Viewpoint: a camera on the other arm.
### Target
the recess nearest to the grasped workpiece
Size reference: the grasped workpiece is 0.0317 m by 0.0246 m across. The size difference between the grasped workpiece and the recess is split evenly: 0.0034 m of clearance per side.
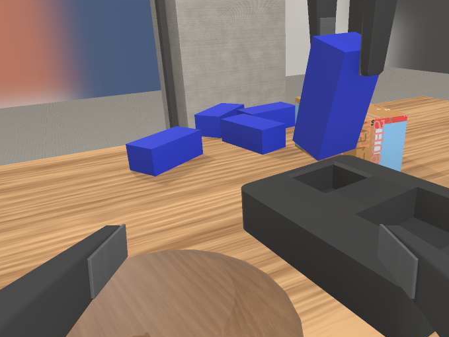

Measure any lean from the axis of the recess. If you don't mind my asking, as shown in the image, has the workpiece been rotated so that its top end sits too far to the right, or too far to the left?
Its top end sits 10.5° too far to the right.
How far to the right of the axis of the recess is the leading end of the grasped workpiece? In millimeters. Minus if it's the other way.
-4.5
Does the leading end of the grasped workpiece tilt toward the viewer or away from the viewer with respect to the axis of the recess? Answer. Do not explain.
away
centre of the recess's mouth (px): [329, 175]
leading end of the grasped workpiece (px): [323, 144]
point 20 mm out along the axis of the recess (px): [331, 145]
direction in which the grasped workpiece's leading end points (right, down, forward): [-0.10, 0.80, 0.60]
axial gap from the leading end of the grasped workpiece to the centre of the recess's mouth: 19.7 mm
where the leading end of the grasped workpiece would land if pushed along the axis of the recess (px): [322, 173]
